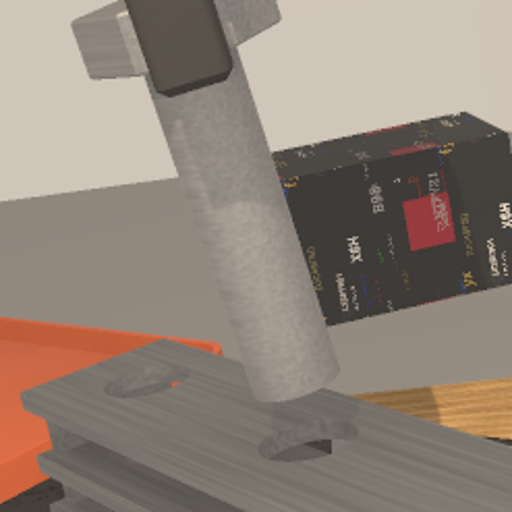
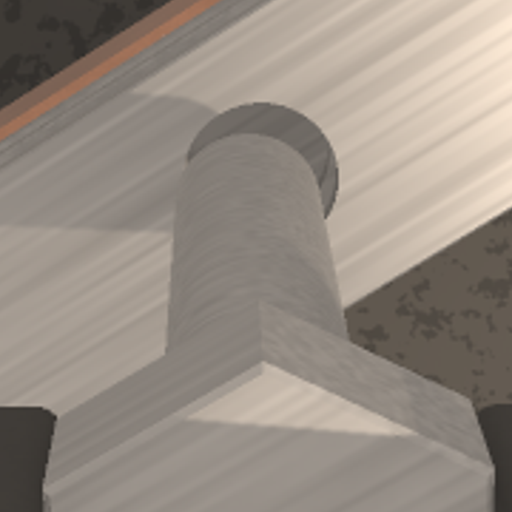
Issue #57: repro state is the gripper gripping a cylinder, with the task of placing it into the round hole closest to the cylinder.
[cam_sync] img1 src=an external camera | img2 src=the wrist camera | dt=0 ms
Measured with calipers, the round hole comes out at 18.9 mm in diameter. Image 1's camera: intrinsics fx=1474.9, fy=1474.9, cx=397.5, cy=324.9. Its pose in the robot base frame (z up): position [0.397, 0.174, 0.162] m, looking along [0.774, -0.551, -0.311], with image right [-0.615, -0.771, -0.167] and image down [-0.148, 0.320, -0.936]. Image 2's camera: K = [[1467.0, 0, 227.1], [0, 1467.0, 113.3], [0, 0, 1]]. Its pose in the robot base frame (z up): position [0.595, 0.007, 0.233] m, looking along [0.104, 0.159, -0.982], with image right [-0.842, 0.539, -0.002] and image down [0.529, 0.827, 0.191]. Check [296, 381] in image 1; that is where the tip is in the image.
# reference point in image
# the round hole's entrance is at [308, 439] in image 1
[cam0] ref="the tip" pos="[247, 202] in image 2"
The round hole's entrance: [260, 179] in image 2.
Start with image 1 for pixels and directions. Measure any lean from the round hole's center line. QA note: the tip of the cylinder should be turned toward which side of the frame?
Left
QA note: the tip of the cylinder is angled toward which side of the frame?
Right
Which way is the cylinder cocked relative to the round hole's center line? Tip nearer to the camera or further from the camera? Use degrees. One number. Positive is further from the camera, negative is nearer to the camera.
0
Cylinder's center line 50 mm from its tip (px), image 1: [210, 121]
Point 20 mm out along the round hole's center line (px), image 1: [288, 338]
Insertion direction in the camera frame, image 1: [0.17, 0.94, 0.31]
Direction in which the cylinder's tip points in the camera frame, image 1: [0.27, 0.90, 0.33]
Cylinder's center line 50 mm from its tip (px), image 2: [262, 422]
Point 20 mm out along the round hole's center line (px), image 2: [264, 222]
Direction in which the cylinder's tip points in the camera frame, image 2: [-0.01, -0.30, 0.95]
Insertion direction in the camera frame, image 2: [0.00, -0.19, 0.98]
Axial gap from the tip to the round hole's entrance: 11 mm
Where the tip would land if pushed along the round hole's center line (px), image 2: [246, 179]
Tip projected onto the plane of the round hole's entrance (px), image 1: [308, 436]
